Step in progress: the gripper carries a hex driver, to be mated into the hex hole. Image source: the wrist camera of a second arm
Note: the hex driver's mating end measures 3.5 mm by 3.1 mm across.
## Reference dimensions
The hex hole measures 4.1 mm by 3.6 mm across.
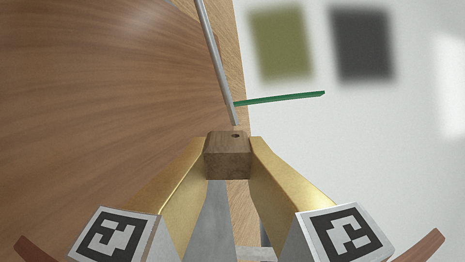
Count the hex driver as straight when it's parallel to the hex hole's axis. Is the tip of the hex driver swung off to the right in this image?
Yes.

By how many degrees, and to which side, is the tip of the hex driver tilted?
15.8° to the right

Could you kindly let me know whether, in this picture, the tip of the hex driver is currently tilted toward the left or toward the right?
The tip is tilted toward the right.
